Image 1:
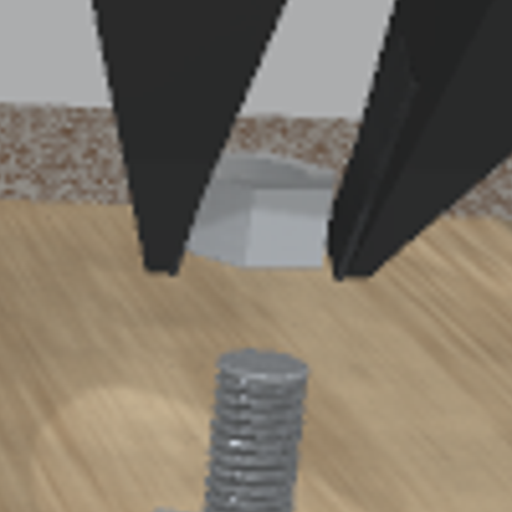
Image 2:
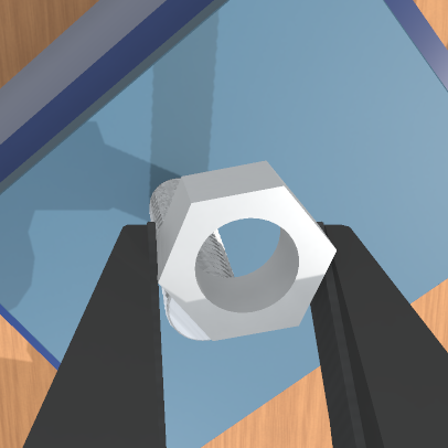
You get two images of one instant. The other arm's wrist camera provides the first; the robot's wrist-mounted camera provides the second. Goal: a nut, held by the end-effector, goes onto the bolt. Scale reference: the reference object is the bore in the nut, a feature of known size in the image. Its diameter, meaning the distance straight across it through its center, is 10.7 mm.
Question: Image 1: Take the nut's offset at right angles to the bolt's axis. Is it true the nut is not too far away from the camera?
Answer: No

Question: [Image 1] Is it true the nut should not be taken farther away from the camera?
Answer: Yes

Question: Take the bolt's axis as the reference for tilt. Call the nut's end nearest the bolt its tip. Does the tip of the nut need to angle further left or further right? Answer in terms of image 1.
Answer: Further right

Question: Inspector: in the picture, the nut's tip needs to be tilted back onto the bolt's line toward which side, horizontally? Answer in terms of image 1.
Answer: Right

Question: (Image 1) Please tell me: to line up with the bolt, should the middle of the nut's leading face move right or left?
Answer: Right
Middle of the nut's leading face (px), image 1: (249, 248)
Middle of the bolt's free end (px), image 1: (263, 362)
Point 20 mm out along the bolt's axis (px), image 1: (283, 170)
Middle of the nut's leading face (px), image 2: (232, 234)
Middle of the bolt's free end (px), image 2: (204, 308)
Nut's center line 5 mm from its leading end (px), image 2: (240, 252)
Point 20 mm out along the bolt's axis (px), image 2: (226, 395)
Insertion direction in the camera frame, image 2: [0.00, -0.39, 0.92]
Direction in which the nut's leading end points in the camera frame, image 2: [-0.03, -0.40, 0.92]
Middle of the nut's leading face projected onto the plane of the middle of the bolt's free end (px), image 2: (222, 208)
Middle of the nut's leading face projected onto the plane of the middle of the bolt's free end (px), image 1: (241, 324)

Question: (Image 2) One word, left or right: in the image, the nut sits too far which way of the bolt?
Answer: right

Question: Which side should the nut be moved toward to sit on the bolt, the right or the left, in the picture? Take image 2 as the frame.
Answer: left
